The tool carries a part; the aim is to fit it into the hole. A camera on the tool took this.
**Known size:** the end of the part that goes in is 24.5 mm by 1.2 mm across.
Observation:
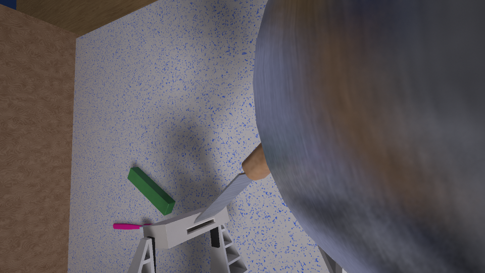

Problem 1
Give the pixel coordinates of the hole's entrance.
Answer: (202, 225)
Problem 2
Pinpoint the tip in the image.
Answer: (204, 219)
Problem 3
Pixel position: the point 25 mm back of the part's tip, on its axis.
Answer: (220, 203)
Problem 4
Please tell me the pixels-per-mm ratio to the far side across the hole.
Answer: 1.1
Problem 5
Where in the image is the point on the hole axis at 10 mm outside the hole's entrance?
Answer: (209, 224)
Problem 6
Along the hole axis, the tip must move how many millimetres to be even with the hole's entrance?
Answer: 4.5 mm
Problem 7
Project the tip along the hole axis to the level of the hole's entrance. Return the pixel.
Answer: (201, 219)
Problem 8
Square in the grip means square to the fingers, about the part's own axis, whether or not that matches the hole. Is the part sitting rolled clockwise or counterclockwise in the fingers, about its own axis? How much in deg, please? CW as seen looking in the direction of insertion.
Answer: 0 deg
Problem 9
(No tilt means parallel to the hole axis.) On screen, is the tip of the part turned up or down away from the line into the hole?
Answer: down
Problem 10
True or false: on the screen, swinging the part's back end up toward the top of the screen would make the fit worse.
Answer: True
